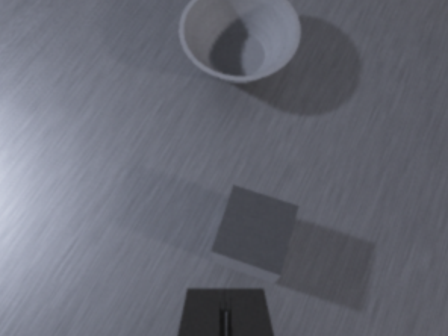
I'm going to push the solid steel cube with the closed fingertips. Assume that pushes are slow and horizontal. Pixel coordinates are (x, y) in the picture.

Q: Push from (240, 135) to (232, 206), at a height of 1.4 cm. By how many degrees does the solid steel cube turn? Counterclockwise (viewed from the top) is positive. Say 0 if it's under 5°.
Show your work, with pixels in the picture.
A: In the picture, it goes mostly down.
The center of mass is at (254, 235).
The push's line passes left of the center of mass.
Pushing down, left of the center of mass, turns it counterclockwise.
Answer: 19
